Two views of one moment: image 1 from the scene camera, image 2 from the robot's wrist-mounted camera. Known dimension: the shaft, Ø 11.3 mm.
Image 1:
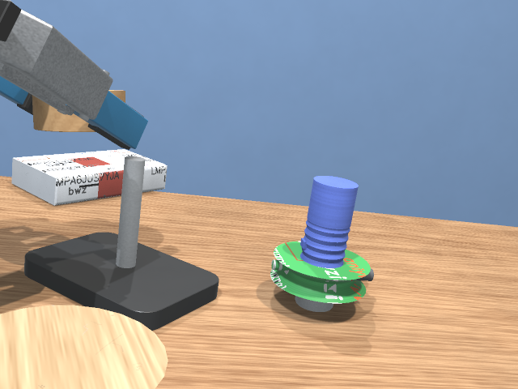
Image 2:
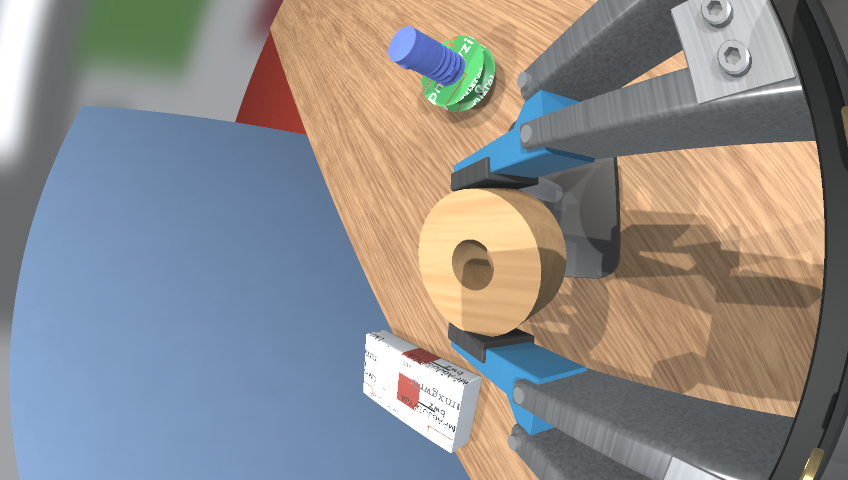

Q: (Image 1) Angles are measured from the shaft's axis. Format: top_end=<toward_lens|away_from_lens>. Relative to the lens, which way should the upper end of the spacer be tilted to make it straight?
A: top_end=toward_lens

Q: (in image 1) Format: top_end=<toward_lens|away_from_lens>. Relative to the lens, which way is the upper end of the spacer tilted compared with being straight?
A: top_end=away_from_lens

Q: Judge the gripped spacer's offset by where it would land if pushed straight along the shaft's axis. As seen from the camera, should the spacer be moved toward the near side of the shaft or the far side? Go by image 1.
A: near

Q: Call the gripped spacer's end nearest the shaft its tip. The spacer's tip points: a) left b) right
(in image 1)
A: b

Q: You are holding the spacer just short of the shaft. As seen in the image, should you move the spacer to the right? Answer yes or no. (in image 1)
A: Yes

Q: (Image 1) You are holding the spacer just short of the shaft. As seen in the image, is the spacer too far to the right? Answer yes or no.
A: No

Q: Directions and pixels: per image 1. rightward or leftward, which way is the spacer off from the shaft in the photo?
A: leftward
